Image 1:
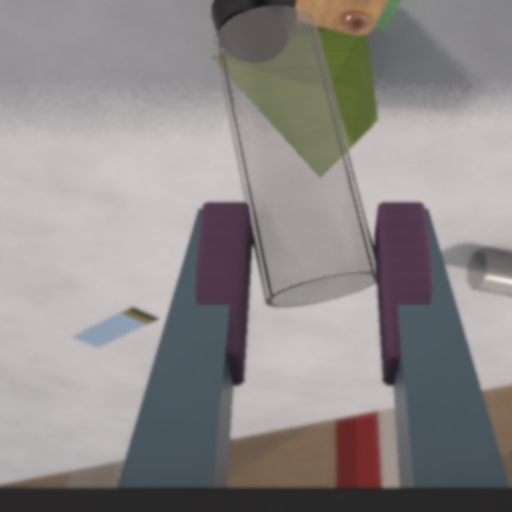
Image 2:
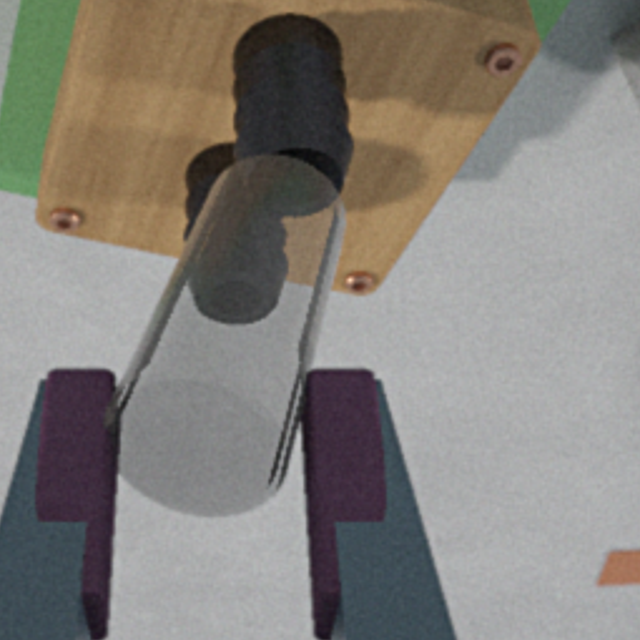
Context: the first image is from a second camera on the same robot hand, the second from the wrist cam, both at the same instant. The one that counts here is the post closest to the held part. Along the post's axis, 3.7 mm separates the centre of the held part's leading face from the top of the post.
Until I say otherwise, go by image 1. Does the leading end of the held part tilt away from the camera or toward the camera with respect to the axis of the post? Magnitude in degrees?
15° toward

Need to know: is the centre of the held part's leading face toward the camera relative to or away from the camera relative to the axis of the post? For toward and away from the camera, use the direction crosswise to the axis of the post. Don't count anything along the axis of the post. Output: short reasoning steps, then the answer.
Image 1: leading end at (265, 36), post at (252, 37)
Image 2: leading end at (275, 218), post at (295, 183)
Let g be the gap along the axis, d the offset away from image 1's camera, and s the offset to the right in image 1
s ≈ 2.5 mm
In image 1 it looks -0.4 mm out along the axis: 0.66 g + 0.75 d - 0.01 s = -0.4
In image 2 it looks 4.7 mm out along the axis: 0.7 g - 0.7 d - 0.16 s = 4.7
Solving: g = 3.6 mm, d = -3.7 mm
Answer: toward

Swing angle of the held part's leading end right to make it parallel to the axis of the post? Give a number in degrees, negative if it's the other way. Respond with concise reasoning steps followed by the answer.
Leading end at (265, 36)
50 mm back along its center line: (321, 281)
If it were straight, that would be at (251, 254)
The difference has a component of 76.2 px right
At about 6.15 px/mm, that's 76.2 / 6.15 = 12.4 mm
Its rear end leans asin(12.4 / 50) = 14° that way, so its leading end points left
Answer: +14
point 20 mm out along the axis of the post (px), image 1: (247, 109)
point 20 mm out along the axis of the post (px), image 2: (303, 289)
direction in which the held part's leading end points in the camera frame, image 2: [0.22, -0.58, 0.79]
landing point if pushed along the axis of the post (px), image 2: (274, 200)
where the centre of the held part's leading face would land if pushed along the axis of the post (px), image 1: (265, 24)
